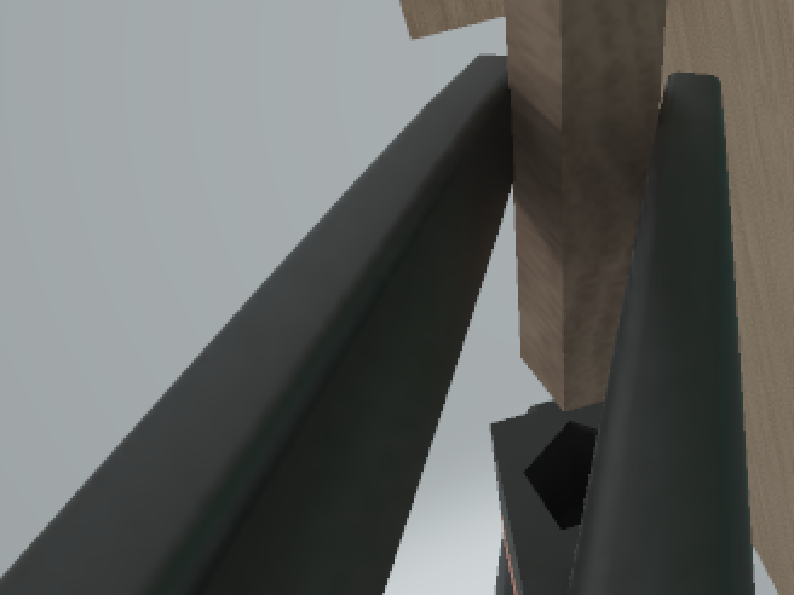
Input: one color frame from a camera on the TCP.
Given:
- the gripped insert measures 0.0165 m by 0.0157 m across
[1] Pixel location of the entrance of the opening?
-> (584, 472)
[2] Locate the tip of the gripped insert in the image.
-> (587, 357)
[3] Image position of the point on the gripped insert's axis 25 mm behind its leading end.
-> (589, 211)
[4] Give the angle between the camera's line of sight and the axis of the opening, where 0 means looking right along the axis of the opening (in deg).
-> 32
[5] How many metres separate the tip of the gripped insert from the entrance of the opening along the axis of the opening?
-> 0.0284 m
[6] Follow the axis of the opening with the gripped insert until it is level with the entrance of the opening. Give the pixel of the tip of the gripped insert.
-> (590, 483)
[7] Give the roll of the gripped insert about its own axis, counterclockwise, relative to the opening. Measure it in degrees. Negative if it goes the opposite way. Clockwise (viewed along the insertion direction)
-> +2
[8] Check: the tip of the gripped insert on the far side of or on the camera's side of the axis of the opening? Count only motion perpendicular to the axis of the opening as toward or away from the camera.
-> Camera's side
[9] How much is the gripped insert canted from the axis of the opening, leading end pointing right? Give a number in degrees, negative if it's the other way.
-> -1
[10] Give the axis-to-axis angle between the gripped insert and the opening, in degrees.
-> 2
